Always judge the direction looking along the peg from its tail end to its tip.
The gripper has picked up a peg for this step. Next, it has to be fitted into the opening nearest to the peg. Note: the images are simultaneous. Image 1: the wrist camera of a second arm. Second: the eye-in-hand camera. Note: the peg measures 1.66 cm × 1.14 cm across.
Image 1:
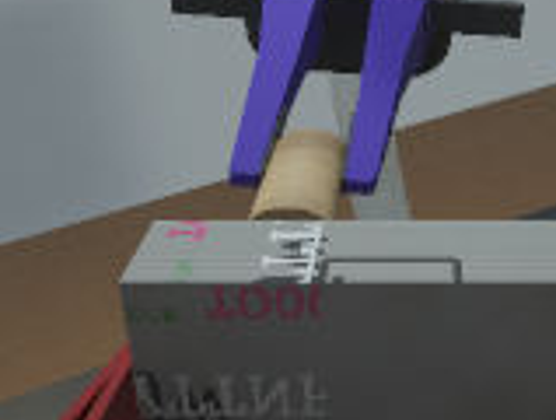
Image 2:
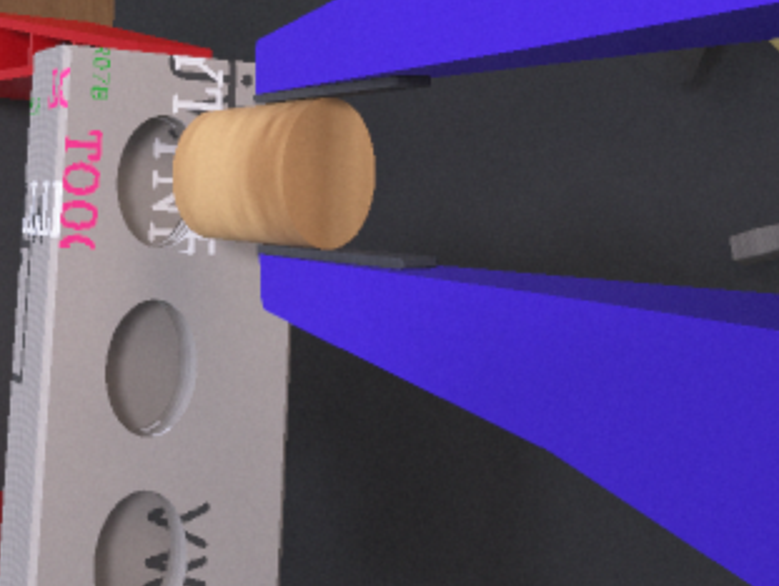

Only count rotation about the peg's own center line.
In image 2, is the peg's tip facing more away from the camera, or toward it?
Away
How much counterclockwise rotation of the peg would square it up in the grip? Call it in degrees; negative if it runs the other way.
4
